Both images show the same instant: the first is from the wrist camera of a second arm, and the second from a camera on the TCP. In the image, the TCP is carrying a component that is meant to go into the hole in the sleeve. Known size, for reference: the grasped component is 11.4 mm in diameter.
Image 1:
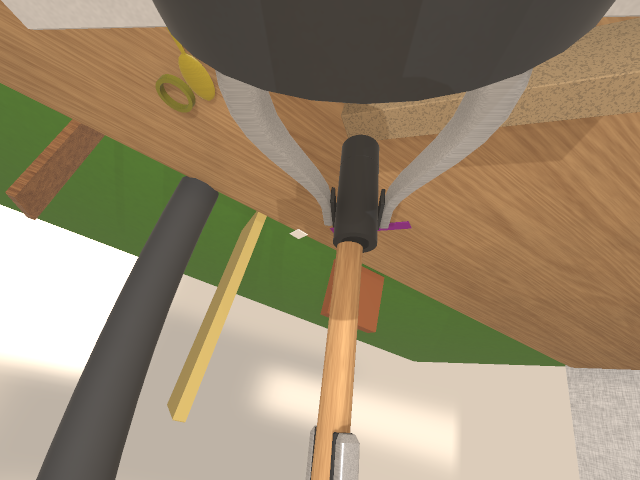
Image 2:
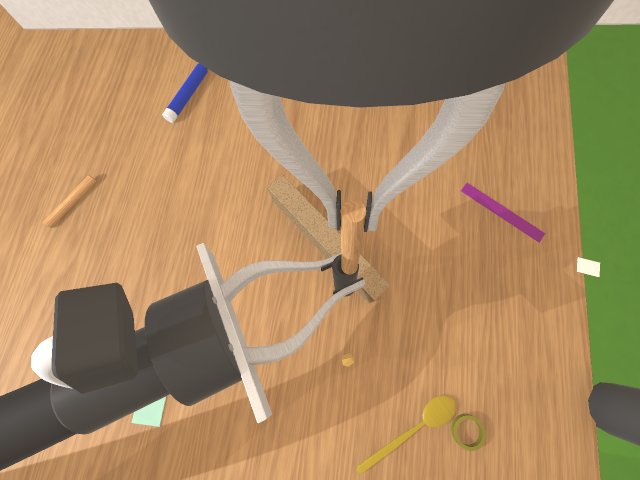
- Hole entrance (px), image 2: [345, 266]
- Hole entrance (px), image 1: [354, 243]
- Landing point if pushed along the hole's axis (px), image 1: [350, 245]
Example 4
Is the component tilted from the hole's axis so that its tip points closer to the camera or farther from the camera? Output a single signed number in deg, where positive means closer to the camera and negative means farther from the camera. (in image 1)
-1
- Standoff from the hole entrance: 1 mm
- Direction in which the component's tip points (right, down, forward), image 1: [0.12, -0.89, 0.45]
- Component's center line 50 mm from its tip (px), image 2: [351, 240]
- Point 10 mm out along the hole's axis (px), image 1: [353, 264]
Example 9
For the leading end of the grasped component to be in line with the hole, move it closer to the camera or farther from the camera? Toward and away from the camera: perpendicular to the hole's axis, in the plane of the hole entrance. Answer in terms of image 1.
Closer
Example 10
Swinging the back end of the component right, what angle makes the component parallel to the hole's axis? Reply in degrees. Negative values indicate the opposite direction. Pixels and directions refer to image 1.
1
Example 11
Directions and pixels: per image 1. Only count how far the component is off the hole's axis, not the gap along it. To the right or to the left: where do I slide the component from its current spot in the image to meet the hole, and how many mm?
To the right, 2 mm
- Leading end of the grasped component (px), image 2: [349, 266]
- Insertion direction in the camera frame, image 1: [0.10, -0.89, 0.44]
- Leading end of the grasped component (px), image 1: [349, 247]
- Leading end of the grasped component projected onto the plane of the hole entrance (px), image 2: [349, 267]
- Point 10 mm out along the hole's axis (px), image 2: [345, 261]
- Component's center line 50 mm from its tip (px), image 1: [338, 368]
